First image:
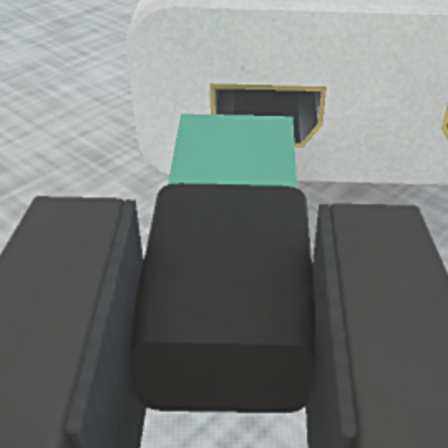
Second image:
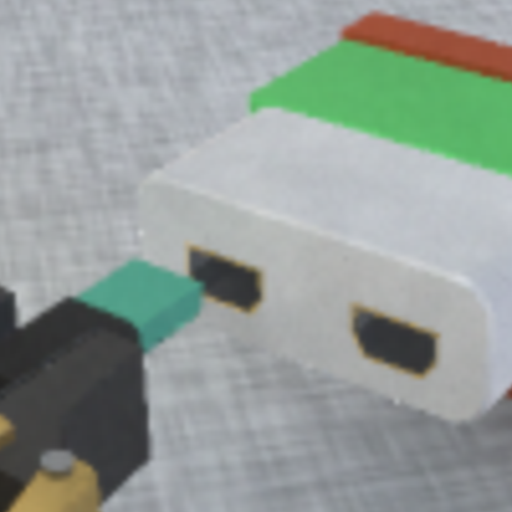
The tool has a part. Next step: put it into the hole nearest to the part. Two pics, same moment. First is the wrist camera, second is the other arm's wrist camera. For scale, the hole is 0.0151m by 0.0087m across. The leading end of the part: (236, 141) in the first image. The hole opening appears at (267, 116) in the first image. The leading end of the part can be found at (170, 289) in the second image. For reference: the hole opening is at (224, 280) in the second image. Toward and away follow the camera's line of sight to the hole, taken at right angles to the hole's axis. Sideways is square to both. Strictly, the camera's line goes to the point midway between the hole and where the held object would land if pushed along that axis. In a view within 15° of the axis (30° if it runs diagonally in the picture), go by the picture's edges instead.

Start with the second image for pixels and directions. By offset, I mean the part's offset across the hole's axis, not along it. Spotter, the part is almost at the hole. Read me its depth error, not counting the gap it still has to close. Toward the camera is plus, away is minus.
-2 mm
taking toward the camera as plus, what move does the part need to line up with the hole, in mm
+2 mm
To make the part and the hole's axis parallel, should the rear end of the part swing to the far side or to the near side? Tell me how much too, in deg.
0 degrees
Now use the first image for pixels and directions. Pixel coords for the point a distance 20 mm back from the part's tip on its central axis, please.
(231, 236)
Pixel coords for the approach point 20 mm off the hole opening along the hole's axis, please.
(267, 198)
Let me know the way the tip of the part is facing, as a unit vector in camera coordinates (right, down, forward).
[0.00, -0.69, 0.72]
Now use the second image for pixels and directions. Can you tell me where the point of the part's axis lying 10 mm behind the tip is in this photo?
(132, 316)
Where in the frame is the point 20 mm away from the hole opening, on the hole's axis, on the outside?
(150, 333)
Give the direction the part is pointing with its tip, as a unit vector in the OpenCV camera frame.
[0.55, -0.40, 0.74]
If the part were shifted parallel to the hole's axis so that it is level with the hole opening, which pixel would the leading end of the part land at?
(205, 265)
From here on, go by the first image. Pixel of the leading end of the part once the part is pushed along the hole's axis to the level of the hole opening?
(238, 105)
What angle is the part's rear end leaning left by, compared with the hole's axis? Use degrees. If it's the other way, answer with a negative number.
0
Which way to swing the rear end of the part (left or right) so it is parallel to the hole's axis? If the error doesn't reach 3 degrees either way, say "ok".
ok
